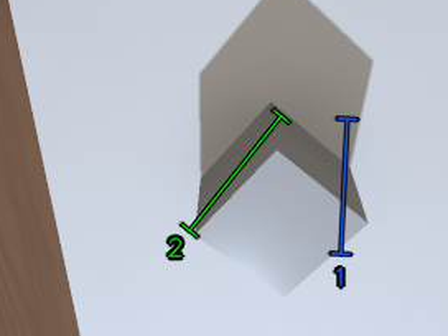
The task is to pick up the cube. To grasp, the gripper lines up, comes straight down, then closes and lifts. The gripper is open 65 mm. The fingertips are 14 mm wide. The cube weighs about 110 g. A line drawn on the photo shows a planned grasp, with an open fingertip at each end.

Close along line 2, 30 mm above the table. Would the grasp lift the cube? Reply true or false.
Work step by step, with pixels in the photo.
Open fingertips: (189, 230) and (281, 116)
Way in: clear.
The fingers overlap it by 19 mm from their tips.
Width at the pads: 49 mm
Once gripped, the pads press on it head-on.
Weight: about 110 g
Center of mass: (277, 198), 23 mm horizontally from the middle of where it's gripped
The pads can hold that.
Answer: true
